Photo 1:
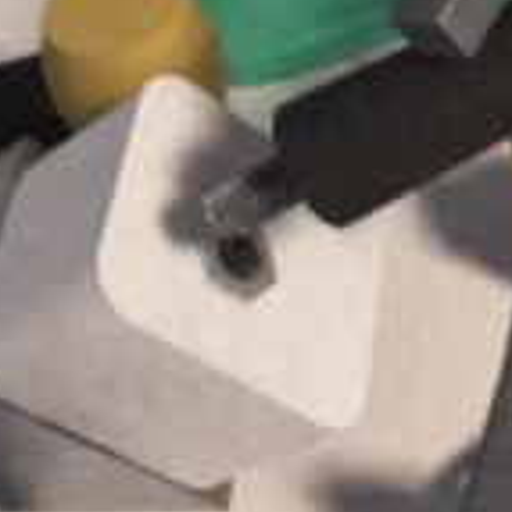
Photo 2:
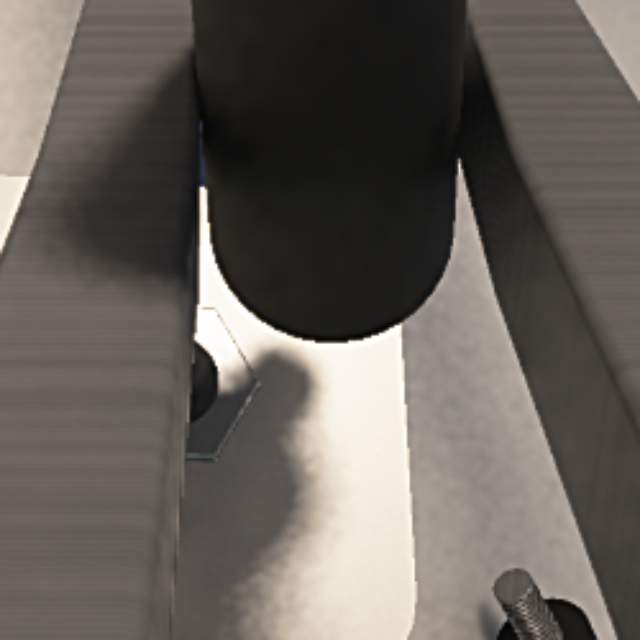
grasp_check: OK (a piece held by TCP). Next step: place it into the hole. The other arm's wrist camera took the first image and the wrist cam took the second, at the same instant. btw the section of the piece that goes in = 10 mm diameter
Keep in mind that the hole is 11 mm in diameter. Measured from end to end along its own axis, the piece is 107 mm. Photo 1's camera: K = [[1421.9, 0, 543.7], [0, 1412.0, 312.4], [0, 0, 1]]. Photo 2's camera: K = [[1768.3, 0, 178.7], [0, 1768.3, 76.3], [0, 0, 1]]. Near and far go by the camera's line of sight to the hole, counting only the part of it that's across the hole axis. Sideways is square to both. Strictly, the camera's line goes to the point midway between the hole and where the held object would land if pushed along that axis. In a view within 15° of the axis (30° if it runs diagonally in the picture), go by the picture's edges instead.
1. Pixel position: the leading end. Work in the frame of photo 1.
[219, 213]

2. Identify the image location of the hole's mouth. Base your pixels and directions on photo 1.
[239, 255]

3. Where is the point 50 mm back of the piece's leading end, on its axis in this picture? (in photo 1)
[461, 91]

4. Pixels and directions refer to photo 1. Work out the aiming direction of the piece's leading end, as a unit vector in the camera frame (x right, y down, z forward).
[-0.87, 0.38, 0.32]

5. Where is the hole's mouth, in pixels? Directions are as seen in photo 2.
[170, 378]

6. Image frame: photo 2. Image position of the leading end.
[331, 270]

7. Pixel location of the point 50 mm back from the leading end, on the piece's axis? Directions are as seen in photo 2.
[329, 128]

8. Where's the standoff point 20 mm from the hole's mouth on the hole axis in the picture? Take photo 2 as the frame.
[191, 314]

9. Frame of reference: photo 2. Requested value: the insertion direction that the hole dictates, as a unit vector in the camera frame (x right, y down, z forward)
[-0.11, 0.48, 0.87]

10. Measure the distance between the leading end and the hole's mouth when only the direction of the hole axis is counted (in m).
0.0156 m

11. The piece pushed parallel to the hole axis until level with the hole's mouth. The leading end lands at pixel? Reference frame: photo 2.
[306, 322]

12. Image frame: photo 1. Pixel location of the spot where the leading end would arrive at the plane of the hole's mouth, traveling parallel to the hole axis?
[165, 246]

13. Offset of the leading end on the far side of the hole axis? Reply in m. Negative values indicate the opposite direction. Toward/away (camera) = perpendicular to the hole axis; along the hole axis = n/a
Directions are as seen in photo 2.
+0.0127

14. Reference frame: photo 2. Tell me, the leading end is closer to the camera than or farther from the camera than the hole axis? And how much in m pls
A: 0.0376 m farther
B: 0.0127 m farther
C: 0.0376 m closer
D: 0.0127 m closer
B

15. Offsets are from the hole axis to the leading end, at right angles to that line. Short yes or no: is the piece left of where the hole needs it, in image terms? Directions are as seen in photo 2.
No

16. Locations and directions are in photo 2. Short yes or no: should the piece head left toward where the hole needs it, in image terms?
Yes

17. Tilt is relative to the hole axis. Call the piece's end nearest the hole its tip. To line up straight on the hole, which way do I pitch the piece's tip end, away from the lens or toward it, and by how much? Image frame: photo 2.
Toward the lens, 13°

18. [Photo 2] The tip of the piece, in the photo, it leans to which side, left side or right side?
right

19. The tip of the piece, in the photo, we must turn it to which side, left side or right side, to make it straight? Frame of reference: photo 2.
left

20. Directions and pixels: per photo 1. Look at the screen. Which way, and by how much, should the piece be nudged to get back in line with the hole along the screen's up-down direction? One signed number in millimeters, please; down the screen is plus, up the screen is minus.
+8.3 mm

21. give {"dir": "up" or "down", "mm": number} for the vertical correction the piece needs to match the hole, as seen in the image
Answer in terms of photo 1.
{"dir": "down", "mm": 8.3}

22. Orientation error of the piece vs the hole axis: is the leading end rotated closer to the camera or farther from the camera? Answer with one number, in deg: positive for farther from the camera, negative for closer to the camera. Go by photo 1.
-14

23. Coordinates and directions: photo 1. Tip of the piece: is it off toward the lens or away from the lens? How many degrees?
Toward the lens, 14°
